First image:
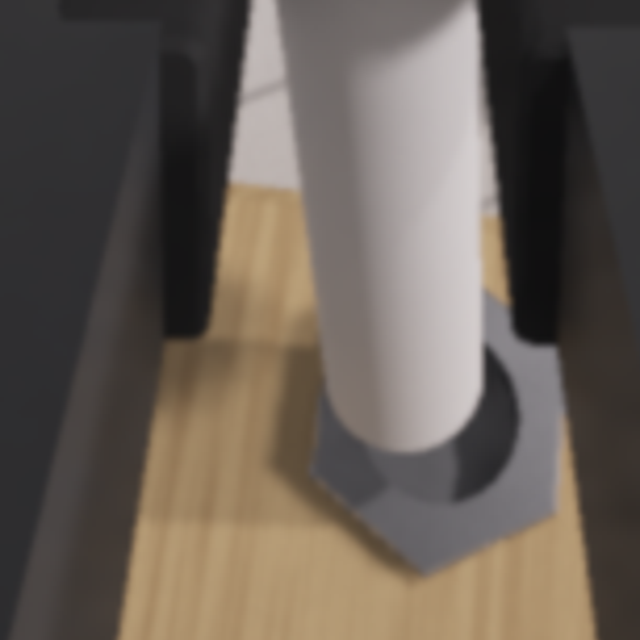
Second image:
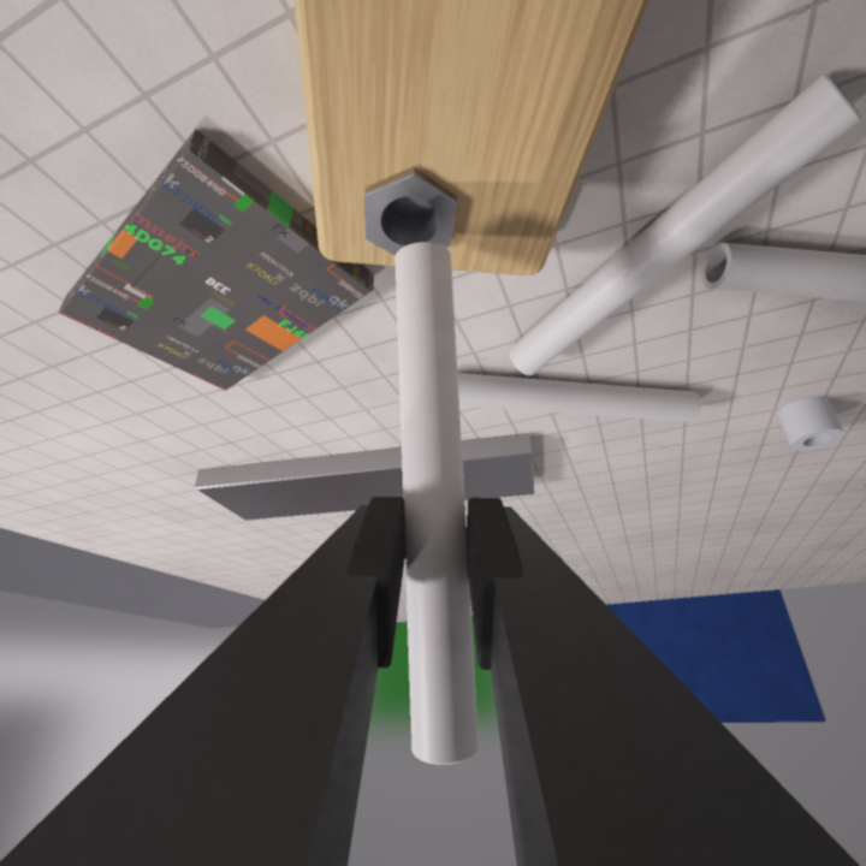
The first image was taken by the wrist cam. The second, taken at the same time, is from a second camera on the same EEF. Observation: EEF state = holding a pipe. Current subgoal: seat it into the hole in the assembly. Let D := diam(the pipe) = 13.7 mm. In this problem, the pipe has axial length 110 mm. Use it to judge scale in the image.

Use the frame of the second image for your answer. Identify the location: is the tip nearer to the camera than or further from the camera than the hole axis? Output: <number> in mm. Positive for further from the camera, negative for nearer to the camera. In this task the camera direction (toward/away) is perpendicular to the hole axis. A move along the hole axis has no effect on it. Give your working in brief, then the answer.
Tip at (423, 257), hole at (409, 222)
Gap along the axis ≈ 9.8 mm
Pushed straight in, it lands at (422, 230)
Its miss has a component of 8.0 px further from the camera
Scale that way ≈ 3.38 px/mm
Offset = 8.0 / 3.38 = 2.4 mm
Answer: 2.4

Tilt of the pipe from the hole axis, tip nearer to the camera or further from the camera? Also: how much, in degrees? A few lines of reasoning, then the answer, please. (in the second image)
If it were straight, the pipe would be seen about 41° from end-on
It's seen about 60° from end-on
Its back end leans 60 - 41 = 19° further from the camera, so its tip points nearer to the camera
Answer: nearer, 19 degrees

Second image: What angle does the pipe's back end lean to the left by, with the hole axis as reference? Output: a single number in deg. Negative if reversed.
-2

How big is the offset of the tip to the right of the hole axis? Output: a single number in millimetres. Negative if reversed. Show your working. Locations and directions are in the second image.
Tip at (423, 257), hole at (409, 222)
Gap along the axis ≈ 9.8 mm
Pushed straight in, it lands at (422, 230)
Its miss has a component of 13.2 px to the right
Scale that way ≈ 3.97 px/mm
Offset = 13.2 / 3.97 = 3.3 mm
Answer: 3.3
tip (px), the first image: (403, 370)
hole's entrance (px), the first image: (440, 413)
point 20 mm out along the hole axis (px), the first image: (442, 389)
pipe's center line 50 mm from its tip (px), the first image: (377, 26)
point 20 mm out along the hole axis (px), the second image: (409, 280)
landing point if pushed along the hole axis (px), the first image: (404, 383)
